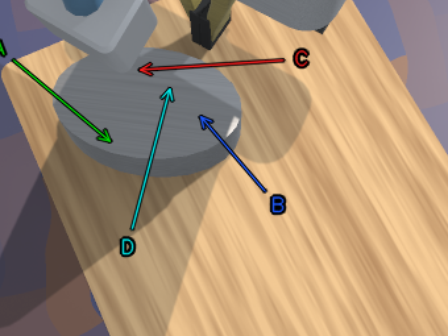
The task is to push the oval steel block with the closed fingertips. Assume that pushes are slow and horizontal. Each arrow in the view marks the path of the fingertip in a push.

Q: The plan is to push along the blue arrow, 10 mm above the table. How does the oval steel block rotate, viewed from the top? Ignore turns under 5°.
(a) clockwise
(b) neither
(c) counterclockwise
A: c
